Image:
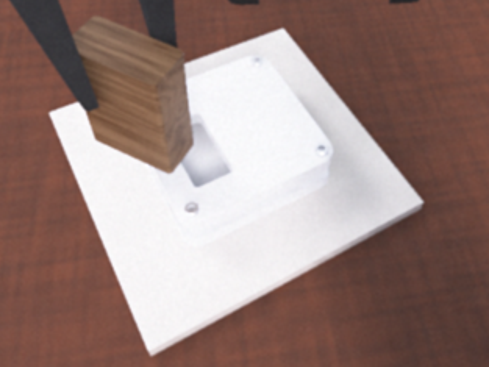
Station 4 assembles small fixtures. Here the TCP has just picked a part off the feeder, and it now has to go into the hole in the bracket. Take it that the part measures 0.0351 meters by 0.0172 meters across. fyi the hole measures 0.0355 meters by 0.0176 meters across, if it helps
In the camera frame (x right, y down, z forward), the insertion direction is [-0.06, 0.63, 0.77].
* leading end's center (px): (144, 140)
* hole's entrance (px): (197, 148)
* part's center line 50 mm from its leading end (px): (123, 49)
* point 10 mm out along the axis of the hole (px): (194, 134)
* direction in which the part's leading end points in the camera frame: [-0.09, 0.63, 0.77]
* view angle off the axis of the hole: 36°
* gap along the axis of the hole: 15 mm
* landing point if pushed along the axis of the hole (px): (150, 163)
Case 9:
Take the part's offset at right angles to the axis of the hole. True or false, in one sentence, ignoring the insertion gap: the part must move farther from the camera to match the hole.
True, it must move farther from the camera.
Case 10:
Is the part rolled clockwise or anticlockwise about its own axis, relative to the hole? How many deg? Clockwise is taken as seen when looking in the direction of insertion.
anticlockwise, 34°
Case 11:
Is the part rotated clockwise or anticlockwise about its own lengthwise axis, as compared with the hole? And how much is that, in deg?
anticlockwise, 34°
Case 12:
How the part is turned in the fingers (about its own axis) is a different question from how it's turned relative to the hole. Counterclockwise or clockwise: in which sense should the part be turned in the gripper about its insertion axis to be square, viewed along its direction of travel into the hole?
Clockwise
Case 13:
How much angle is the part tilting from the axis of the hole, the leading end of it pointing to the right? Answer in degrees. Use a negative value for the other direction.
-1
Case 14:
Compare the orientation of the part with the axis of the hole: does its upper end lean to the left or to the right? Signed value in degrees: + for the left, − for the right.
-1
